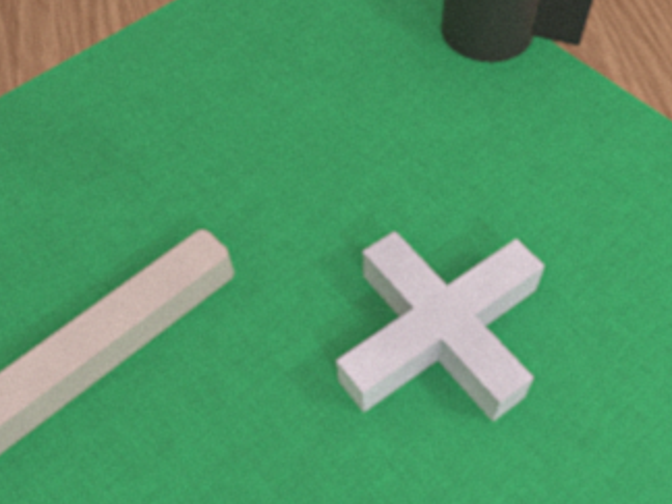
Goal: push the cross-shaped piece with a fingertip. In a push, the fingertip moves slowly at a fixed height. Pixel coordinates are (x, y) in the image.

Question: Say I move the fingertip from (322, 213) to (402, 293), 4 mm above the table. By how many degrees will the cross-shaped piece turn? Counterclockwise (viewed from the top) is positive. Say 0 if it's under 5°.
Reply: 0
